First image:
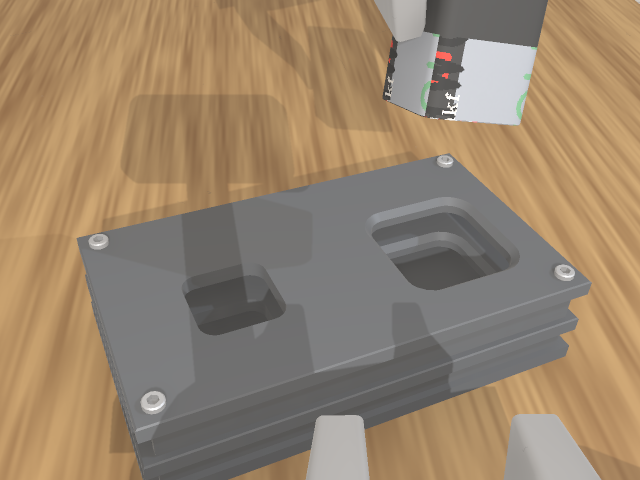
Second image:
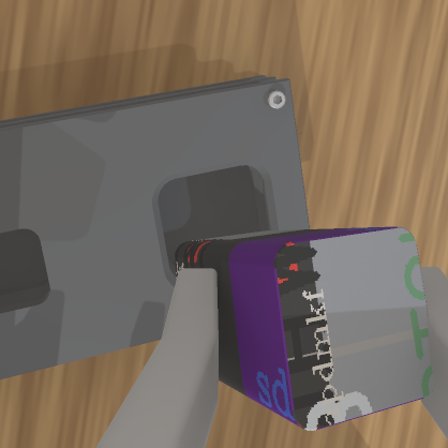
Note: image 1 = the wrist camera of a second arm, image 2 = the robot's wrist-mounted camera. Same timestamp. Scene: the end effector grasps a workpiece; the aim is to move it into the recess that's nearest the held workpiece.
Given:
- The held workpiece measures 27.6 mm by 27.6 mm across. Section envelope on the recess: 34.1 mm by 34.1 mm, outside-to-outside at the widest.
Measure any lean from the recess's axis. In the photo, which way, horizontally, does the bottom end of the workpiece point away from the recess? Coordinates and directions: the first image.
Left
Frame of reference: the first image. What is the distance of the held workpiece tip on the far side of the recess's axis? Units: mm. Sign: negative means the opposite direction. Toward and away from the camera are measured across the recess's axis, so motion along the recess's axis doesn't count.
-5.4
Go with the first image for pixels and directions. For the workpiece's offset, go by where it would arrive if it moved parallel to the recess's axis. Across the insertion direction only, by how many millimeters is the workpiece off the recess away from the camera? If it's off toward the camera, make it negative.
-5.4 mm
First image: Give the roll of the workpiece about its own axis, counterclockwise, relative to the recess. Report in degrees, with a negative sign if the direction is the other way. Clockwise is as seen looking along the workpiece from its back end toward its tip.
-7
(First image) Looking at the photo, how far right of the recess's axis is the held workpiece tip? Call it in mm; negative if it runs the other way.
-3.7
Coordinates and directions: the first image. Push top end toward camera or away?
toward
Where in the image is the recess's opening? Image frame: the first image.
(440, 239)
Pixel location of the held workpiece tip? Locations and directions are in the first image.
(448, 111)
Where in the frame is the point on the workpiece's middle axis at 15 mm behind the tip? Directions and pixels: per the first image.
(460, 51)
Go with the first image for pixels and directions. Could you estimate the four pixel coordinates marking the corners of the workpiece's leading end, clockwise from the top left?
(377, 97), (468, 105), (525, 126), (424, 118)
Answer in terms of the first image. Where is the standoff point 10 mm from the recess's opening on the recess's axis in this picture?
(445, 212)
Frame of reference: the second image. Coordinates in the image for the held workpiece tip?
(234, 295)
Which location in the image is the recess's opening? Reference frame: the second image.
(218, 225)
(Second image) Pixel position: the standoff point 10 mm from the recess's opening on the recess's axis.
(225, 235)
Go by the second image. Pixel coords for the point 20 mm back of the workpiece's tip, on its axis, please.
(274, 303)
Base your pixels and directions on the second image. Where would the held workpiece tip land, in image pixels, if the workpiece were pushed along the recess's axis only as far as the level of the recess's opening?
(200, 236)
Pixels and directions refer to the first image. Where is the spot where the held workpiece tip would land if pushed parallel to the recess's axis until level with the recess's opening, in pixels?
(426, 248)
